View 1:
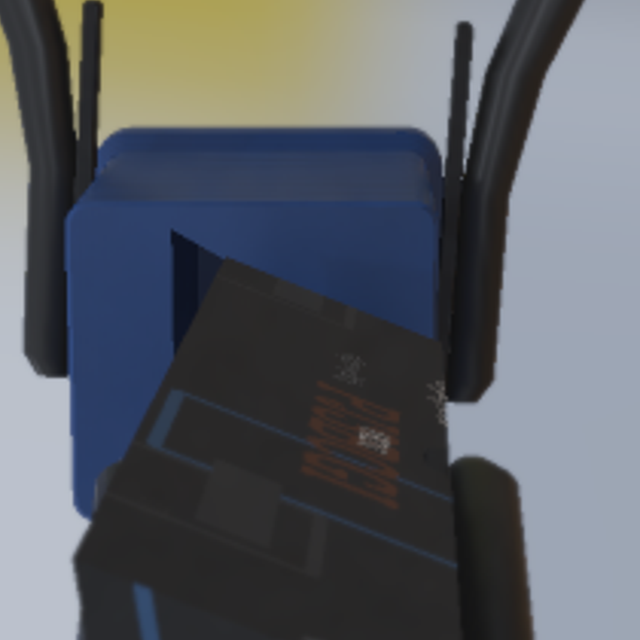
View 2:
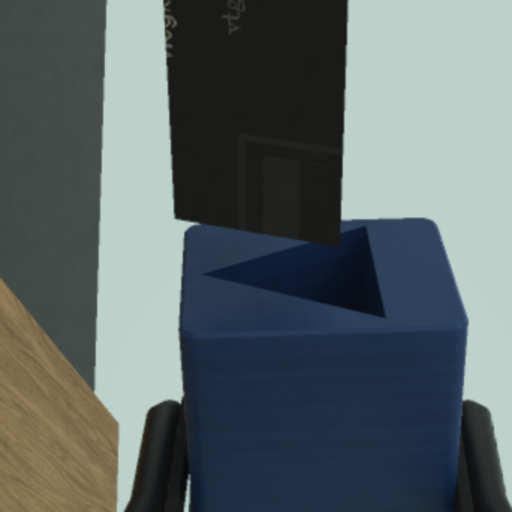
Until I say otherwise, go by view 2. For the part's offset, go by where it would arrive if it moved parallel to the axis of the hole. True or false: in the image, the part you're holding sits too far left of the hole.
True

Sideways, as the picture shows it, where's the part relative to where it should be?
Too far left

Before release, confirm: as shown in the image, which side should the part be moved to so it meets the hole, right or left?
Right

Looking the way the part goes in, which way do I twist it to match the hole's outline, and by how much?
Clockwise, 8°

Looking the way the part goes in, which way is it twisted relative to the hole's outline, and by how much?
Counterclockwise, 8°

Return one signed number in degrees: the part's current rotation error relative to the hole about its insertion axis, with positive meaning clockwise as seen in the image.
-8

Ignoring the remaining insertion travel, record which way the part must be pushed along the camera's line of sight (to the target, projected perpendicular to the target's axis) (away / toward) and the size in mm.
Away, 2 mm

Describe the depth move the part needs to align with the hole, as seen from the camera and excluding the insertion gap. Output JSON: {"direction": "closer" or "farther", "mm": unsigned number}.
{"direction": "farther", "mm": 2}
